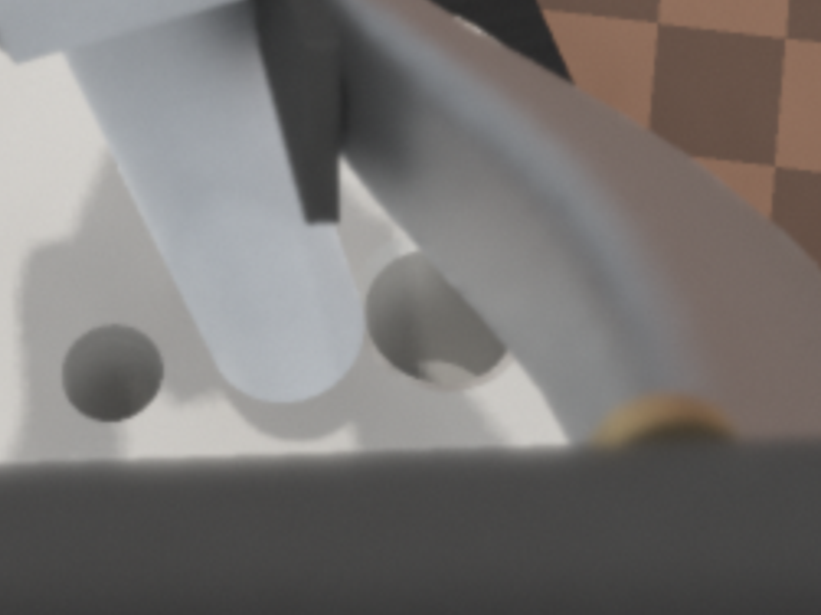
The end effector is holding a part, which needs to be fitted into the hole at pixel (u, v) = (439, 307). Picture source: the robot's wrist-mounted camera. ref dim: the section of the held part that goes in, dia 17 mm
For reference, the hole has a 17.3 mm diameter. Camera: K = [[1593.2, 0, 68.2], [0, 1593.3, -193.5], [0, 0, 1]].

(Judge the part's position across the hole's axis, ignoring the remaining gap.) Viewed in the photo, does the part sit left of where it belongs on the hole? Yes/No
Yes
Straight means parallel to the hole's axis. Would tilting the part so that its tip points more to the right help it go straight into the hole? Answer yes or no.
no
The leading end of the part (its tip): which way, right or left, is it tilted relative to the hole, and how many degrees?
Right, 8°
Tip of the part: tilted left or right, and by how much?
Right by 8°
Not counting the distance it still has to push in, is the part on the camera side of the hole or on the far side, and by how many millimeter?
On the camera side, 10.6 mm.
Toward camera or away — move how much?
10.6 mm away from the camera.
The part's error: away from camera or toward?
Toward the camera.
